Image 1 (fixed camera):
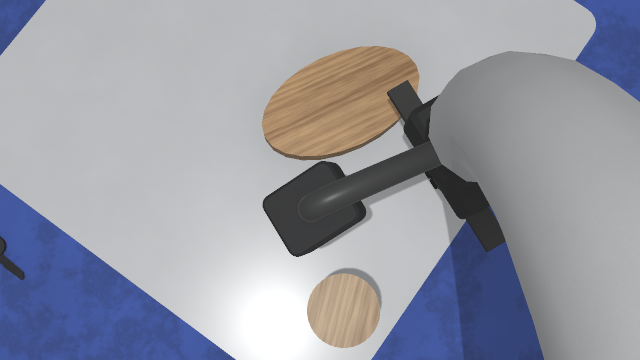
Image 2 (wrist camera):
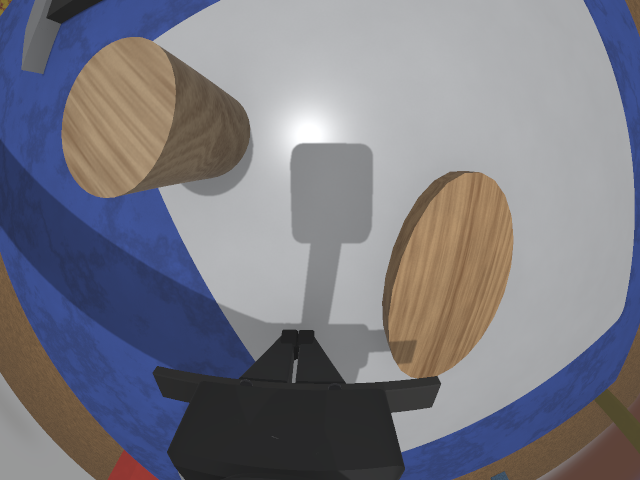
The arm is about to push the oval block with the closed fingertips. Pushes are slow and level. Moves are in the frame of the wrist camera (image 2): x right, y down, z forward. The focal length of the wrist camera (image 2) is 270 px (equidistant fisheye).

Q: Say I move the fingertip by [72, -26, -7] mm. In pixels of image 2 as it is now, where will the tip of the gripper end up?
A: [432, 290]

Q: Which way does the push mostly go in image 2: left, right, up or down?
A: right

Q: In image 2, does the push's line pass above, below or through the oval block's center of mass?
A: Through it

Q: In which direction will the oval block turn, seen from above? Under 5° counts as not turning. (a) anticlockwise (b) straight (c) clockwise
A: b

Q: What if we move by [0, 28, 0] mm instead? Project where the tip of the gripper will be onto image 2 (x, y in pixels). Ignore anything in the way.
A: [299, 380]

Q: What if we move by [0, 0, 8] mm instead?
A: [299, 332]

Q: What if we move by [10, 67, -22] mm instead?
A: [316, 453]
